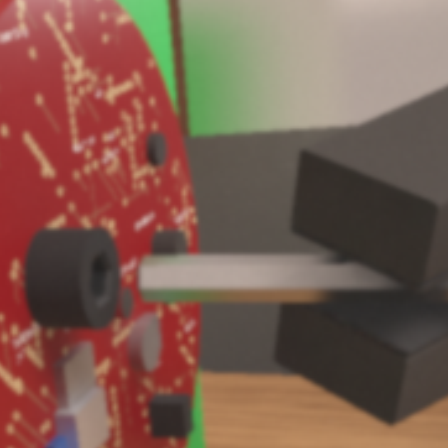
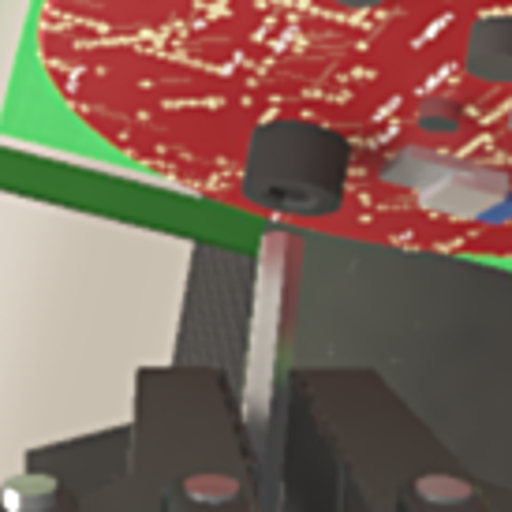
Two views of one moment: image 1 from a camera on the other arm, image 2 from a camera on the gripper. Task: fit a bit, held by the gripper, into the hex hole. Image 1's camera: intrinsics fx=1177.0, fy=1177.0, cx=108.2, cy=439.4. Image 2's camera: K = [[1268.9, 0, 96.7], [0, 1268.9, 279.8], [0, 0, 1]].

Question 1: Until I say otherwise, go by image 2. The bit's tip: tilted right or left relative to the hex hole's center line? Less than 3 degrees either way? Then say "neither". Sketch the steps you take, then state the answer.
Tip at (282, 238)
20 mm back along its center line: (267, 392)
If it were straight, that would be at (253, 396)
The difference has a component of 12.7 px right
At about 8.57 px/mm, that's 12.7 / 8.57 = 1.5 mm
Its tail end leans asin(1.5 / 20) = 4° that way, so its tip points left
Answer: Left

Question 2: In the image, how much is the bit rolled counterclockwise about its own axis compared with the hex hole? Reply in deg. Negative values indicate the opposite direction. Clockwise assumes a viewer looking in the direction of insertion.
9

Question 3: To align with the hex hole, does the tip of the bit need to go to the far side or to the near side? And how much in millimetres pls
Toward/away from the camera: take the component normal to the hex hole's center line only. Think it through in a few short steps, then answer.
Image 2: tip at (282, 238), hex hole at (290, 198)
Image 1: tip at (141, 278), hex hole at (101, 278)
Let g be the gap along the axis, d the offset away from image 2's camera, and s the offset to the right in image 2
s ≈ -0.1 mm
In image 2 it looks 5.0 mm out along the axis: 0.94 g + 0.33 d = 5.0
In image 1 it looks 4.8 mm out along the axis: 0.92 g - 0.34 d + 0.21 s = 4.8
Solving: g = 5.3 mm, d = 0.1 mm
Answer: 0.1 mm to the near side

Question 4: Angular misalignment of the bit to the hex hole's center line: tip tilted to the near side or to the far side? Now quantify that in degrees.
8 degrees to the far side
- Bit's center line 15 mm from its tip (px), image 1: (263, 278)
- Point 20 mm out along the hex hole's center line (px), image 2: (261, 353)
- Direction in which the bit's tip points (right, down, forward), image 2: [0.15, -0.91, 0.38]
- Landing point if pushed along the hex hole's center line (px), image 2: (290, 198)
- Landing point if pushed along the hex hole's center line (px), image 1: (101, 278)
